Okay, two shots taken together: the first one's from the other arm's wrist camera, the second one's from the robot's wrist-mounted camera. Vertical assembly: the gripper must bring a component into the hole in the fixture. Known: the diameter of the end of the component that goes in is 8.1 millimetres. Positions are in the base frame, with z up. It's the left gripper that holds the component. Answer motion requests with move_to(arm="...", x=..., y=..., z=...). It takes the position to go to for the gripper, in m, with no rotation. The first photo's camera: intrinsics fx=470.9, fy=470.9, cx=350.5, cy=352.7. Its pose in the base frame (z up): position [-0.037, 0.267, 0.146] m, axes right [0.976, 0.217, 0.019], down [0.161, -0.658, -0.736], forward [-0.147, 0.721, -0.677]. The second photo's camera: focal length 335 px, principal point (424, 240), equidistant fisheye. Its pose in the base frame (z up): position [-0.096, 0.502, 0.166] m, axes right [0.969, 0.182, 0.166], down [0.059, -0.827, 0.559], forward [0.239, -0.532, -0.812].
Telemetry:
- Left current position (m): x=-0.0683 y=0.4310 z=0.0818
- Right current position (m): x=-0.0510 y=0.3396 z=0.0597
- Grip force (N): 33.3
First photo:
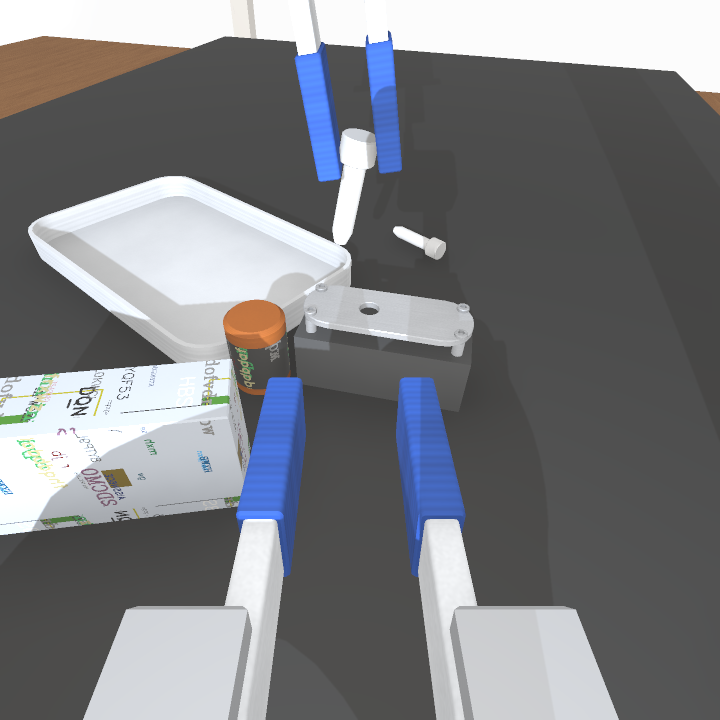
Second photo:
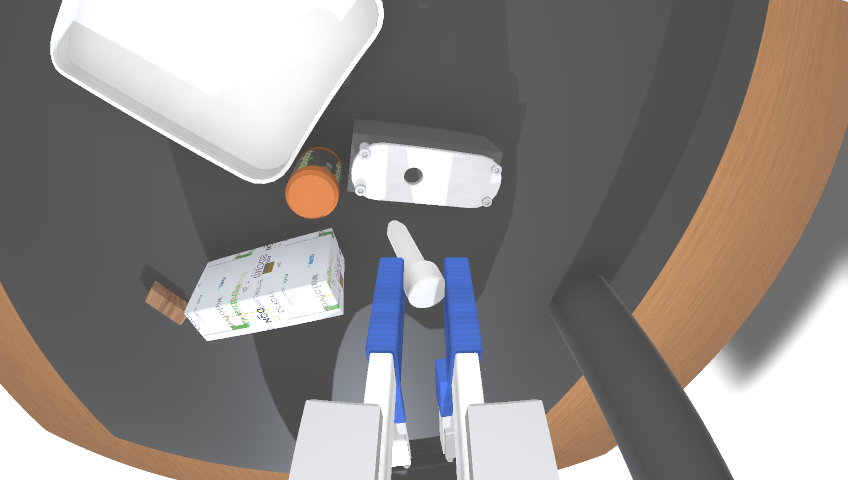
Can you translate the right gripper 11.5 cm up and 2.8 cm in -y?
move_to(arm="right", x=-0.0510, y=0.3116, z=0.1747)
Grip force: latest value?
33.3 N
